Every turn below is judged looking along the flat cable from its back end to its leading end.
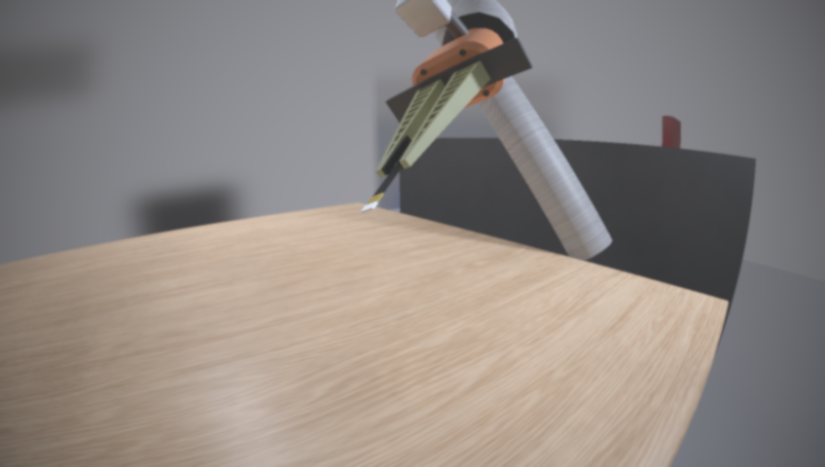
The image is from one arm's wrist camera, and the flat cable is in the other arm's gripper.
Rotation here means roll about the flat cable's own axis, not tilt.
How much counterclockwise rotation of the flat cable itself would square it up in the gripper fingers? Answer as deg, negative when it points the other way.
2

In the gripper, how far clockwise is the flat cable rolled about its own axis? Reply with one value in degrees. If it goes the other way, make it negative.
2
